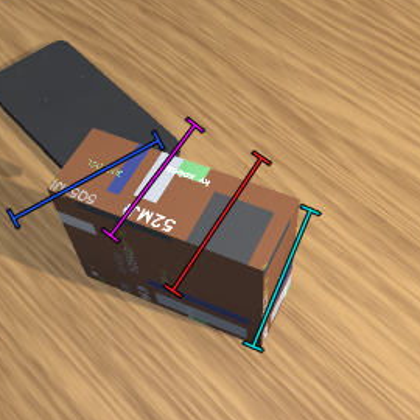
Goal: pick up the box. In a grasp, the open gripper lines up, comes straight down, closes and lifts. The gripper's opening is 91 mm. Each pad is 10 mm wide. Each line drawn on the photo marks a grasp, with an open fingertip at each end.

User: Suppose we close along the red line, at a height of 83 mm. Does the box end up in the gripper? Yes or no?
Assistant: Yes
